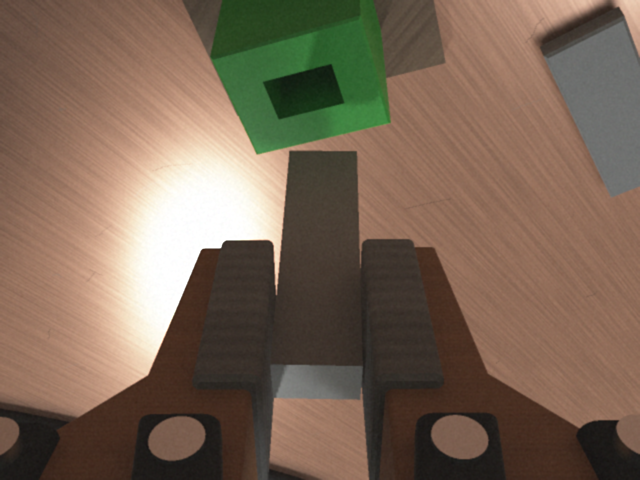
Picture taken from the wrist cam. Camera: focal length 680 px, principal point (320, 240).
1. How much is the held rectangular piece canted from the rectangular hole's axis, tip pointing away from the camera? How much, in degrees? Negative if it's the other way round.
2.0

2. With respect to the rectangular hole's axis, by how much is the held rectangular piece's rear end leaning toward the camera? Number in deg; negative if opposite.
2.0

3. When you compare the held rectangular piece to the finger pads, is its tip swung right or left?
right

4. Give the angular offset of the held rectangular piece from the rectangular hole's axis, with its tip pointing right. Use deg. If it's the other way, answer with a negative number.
1.0

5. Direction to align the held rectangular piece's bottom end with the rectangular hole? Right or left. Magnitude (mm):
left, 3.2 mm

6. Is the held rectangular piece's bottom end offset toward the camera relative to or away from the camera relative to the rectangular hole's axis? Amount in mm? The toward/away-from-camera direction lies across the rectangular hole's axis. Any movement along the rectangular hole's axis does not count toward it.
away, 9.0 mm

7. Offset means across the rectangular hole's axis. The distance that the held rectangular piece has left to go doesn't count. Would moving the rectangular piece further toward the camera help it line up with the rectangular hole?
Yes

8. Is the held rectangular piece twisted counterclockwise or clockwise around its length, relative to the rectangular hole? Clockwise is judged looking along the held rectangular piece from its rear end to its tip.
clockwise

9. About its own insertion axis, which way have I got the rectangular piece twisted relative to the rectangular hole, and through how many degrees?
Clockwise, through 16.9 degrees.
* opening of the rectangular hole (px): (304, 92)
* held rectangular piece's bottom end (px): (323, 168)
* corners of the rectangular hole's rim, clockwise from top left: (262, 81), (331, 63), (344, 103), (278, 119)
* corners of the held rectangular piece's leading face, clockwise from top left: (289, 150), (357, 151), (355, 185), (290, 184)
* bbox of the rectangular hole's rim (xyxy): [262, 63, 344, 119]
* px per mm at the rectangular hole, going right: 6.5
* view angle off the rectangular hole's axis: 34.4°
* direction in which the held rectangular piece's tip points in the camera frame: [0.02, -0.70, 0.71]
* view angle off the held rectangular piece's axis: 38.5°
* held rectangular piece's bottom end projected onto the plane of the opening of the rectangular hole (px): (323, 139)
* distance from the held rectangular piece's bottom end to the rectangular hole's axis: 9.6 mm
